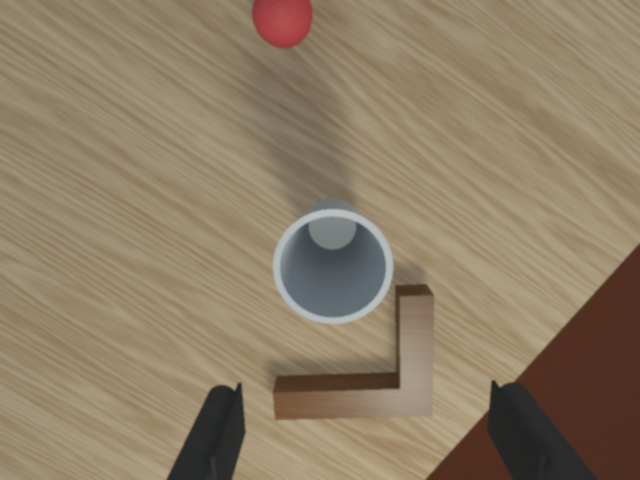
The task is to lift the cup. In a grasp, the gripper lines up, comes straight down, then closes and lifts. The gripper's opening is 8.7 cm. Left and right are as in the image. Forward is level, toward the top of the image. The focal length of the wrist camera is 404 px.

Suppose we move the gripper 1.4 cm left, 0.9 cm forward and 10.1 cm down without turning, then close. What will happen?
It's held firmly, and lifts cleanly.
